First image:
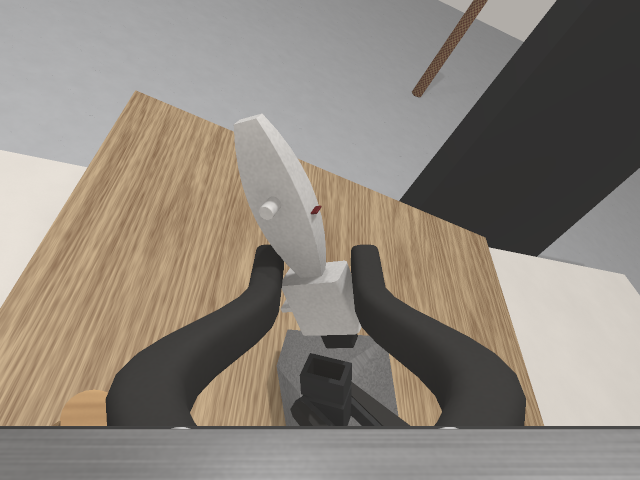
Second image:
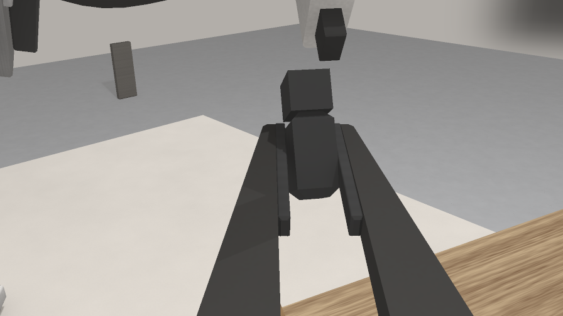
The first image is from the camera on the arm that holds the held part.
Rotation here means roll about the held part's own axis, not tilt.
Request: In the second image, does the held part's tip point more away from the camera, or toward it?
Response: toward

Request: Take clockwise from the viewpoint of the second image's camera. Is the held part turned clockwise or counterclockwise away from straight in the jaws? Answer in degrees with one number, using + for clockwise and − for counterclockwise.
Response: -21
